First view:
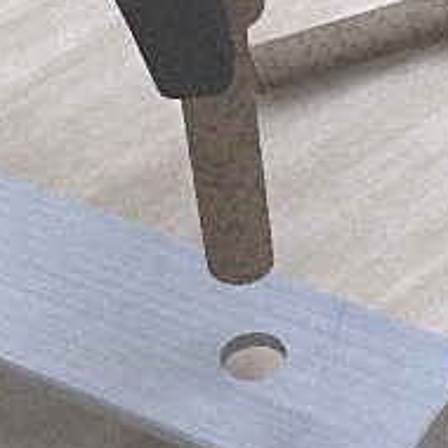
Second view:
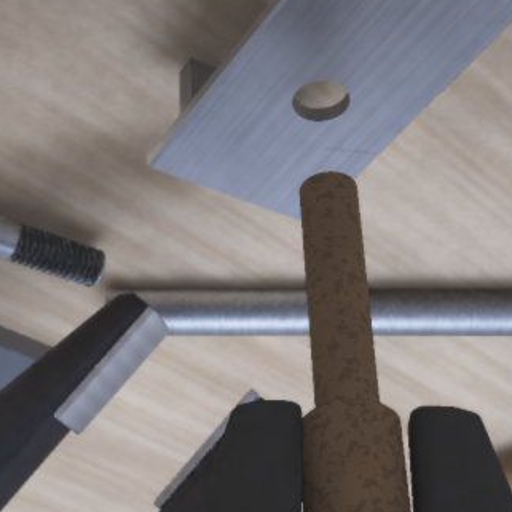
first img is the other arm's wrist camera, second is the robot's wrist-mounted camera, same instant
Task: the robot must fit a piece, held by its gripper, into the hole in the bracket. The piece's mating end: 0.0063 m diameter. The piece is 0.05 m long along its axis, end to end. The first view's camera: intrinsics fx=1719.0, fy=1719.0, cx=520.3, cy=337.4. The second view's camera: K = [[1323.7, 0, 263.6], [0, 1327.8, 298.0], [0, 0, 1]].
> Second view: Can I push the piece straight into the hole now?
Yes. It's lined up and straight, so push it straight in.
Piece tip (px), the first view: (240, 261)
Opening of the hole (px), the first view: (253, 356)
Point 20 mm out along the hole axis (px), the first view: (233, 206)
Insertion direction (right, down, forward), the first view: [-0.02, 0.70, 0.72]
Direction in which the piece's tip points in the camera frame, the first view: [-0.02, 0.69, 0.72]
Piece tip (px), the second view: (328, 190)
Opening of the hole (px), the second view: (321, 101)
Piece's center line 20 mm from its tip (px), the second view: (342, 345)
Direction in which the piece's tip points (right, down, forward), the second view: [-0.04, -0.82, 0.57]
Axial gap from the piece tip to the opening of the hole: 13.1 mm
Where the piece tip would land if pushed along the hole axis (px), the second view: (320, 101)
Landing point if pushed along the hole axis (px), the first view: (253, 356)
